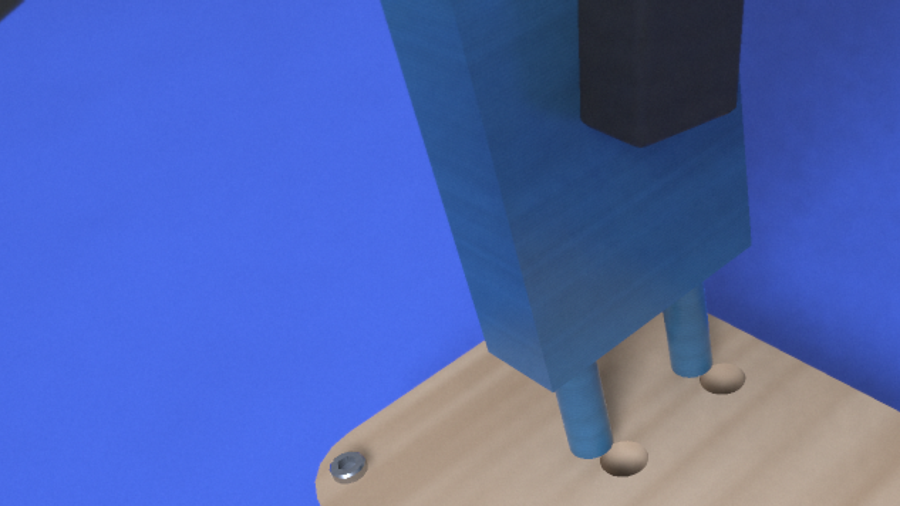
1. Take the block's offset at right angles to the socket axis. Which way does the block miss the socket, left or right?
left
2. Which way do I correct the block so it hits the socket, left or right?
right
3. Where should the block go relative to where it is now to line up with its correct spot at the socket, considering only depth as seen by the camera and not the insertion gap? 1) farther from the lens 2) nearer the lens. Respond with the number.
2
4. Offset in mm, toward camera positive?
-2.2 mm
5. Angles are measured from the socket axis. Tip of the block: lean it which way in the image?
Left
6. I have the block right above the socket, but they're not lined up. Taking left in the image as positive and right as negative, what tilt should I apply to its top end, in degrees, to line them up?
-2°
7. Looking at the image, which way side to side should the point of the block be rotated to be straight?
Left
